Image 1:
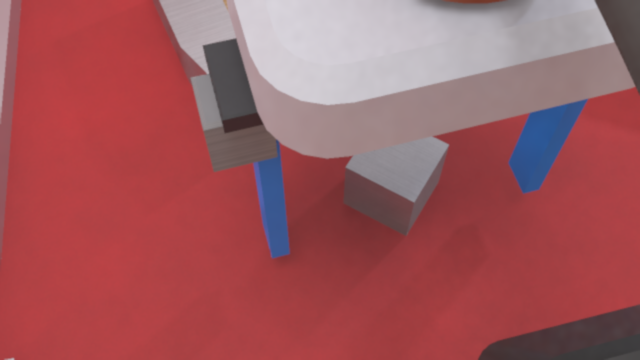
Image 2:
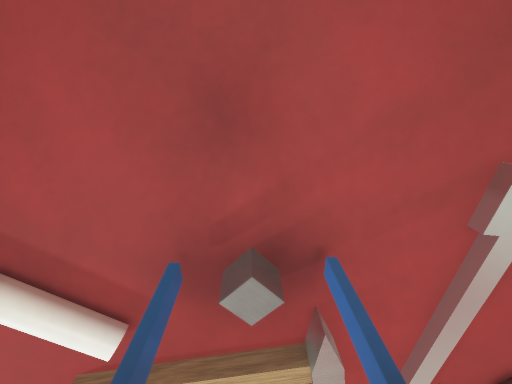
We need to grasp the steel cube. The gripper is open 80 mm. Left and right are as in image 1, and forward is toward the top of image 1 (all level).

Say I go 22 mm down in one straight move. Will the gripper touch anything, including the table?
Yes.
